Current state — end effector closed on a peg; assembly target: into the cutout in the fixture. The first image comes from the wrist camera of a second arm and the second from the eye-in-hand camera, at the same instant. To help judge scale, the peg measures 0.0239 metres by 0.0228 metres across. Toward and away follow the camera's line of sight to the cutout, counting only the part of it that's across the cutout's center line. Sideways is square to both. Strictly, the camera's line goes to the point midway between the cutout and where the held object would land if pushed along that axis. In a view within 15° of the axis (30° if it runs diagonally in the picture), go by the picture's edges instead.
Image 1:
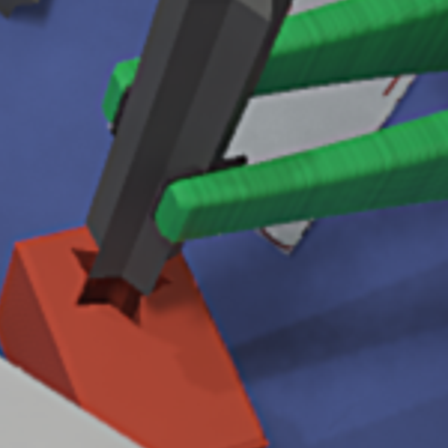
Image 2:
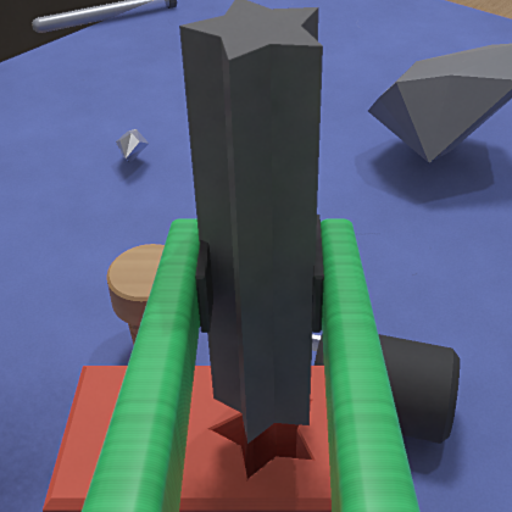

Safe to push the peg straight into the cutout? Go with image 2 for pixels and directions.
Yes. It's lined up and straight, so push it straight in.
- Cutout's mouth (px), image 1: (118, 277)
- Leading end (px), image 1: (128, 252)
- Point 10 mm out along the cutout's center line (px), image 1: (127, 256)
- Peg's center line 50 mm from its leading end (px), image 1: (179, 125)
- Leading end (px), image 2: (265, 398)
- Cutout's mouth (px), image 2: (266, 428)
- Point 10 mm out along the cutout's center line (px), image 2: (265, 404)
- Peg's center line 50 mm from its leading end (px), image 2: (262, 242)
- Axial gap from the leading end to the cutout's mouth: 11.9 mm
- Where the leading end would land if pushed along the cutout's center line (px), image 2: (266, 428)
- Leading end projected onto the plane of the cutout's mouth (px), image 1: (117, 277)
